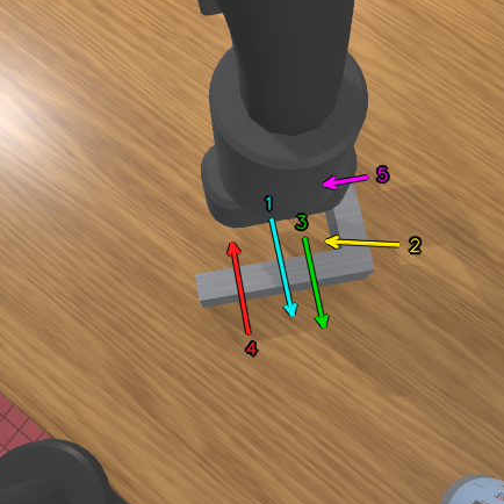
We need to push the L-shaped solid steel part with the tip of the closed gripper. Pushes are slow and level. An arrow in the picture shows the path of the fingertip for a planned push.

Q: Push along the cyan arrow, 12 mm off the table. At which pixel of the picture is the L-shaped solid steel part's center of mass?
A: [307, 241]

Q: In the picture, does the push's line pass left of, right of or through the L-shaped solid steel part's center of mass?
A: Left of it

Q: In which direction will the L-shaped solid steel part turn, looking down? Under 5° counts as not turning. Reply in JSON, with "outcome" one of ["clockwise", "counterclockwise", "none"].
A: {"outcome": "counterclockwise"}
